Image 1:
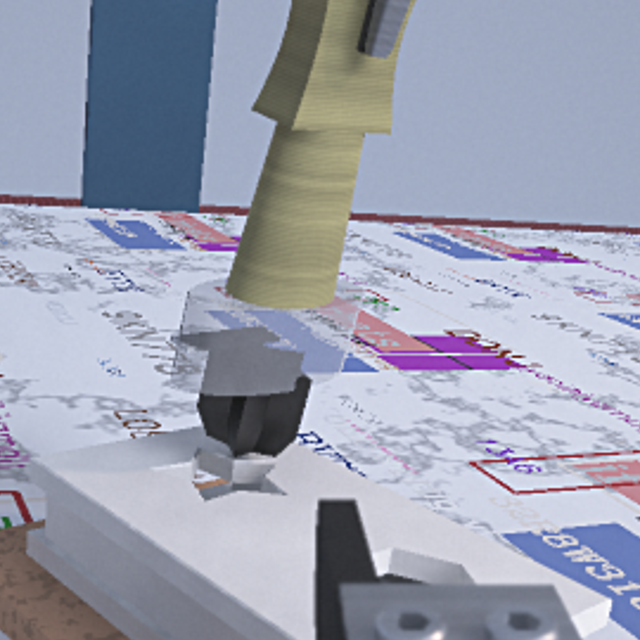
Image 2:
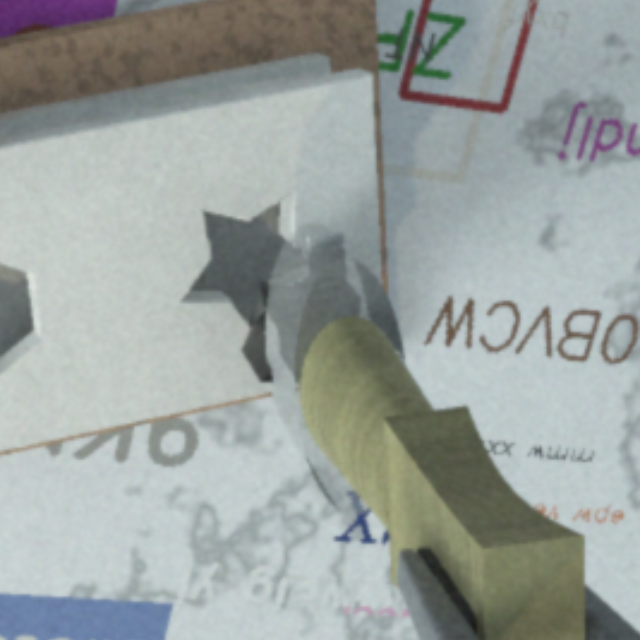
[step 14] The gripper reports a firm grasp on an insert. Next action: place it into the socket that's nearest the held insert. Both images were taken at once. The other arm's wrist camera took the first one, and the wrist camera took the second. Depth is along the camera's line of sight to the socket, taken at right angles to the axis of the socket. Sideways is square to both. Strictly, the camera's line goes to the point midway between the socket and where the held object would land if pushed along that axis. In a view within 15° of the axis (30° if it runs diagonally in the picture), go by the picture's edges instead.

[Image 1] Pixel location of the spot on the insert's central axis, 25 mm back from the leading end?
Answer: (271, 332)

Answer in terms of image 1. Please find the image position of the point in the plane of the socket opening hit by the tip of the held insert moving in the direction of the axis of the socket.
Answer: (242, 457)

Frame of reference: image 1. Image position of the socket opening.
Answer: (224, 473)

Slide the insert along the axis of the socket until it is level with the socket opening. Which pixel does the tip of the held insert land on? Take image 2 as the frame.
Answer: (282, 303)

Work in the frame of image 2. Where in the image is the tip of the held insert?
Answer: (291, 310)

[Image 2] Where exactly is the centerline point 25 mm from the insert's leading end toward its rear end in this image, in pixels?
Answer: (334, 368)

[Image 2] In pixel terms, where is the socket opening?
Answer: (253, 262)

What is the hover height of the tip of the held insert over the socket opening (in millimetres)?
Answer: 3.6 mm

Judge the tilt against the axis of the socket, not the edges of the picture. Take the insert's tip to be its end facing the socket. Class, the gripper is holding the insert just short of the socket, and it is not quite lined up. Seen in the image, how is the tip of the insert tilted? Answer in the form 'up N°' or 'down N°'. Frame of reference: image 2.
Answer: up 7.1°

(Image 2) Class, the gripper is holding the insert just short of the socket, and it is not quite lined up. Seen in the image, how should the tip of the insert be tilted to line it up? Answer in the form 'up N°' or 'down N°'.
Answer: down 7.1°

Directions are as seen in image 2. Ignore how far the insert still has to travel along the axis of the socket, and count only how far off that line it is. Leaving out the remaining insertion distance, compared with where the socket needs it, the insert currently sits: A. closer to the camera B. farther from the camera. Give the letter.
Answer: B

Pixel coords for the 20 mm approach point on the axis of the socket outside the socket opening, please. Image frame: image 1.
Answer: (234, 378)

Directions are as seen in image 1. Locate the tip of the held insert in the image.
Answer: (244, 441)

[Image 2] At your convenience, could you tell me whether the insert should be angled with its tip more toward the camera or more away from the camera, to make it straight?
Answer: Toward

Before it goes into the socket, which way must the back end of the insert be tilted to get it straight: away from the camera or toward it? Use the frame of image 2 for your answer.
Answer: The back end must be tilted 6.6° away from the camera.

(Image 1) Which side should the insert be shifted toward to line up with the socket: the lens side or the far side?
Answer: the lens side

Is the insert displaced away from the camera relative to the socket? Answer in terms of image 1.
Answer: Yes

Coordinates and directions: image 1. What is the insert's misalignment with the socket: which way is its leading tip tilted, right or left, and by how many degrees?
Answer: Left, 6.6 degrees

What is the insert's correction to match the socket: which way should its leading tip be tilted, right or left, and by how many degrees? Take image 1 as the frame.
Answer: Right, 6.6 degrees

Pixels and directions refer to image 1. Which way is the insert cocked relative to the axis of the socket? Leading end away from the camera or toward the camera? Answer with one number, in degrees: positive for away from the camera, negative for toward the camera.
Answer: 7.1

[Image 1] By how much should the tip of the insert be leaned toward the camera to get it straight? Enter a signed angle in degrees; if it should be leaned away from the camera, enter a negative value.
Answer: 7.1°
